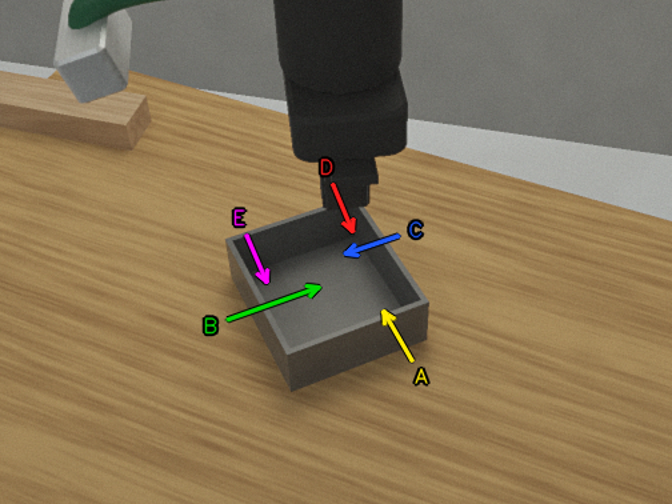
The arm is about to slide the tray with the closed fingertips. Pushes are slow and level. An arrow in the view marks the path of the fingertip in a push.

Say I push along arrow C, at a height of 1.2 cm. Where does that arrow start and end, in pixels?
From (397, 236) to (346, 253)

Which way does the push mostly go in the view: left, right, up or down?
left

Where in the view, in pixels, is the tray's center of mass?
(325, 294)

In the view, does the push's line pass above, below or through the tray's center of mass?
Above it

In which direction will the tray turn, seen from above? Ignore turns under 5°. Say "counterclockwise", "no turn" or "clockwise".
counterclockwise
